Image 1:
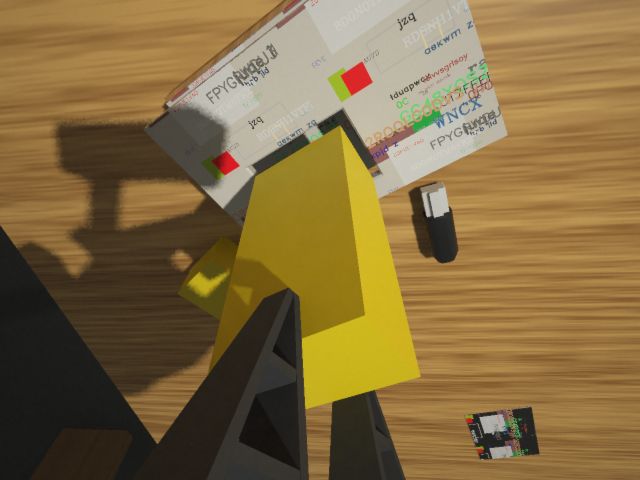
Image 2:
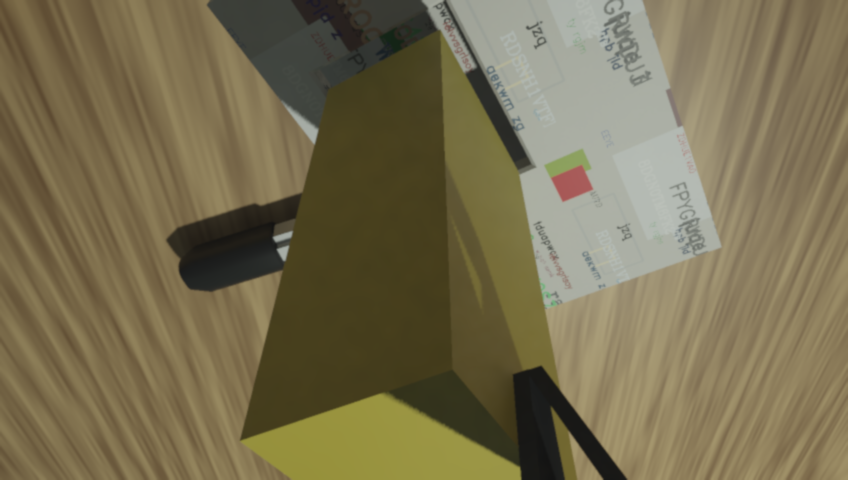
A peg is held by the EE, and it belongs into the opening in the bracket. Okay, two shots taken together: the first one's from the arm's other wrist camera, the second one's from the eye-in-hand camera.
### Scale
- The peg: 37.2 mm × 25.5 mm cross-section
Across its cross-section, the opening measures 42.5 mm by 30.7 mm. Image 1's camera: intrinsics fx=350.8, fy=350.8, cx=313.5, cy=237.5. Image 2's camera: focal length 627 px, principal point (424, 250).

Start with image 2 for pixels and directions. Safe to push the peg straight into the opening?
Yes. It's lined up and straight, so guide it straight in.
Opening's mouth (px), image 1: (314, 171)
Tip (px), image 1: (314, 177)
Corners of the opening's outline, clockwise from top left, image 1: (247, 168), (342, 109), (381, 174), (293, 220)
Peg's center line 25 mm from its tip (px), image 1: (314, 217)
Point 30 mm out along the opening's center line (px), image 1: (314, 219)
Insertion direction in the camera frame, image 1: [0.01, -0.66, 0.75]
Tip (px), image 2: (428, 133)
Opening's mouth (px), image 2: (428, 122)
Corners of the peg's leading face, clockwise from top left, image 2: (328, 89), (440, 29), (519, 173), (419, 216)
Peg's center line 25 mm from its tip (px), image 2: (428, 205)
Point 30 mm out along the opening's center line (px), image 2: (428, 206)
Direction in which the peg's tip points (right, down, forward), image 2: [0.00, -0.66, 0.75]
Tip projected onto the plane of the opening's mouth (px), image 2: (428, 122)
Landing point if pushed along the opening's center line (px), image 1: (314, 171)
